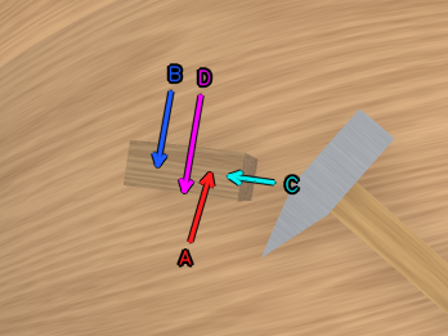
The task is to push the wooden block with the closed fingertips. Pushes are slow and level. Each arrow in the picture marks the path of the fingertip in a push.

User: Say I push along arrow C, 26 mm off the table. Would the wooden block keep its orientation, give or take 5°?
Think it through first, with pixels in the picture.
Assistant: The push goes from [273, 182] to [229, 176].
In the picture, it goes mostly left.
The center of mass is at [191, 170].
The push's line passes through the center of mass.
Pushing left, through the center of mass, slides it with almost no turn.
Answer: Yes
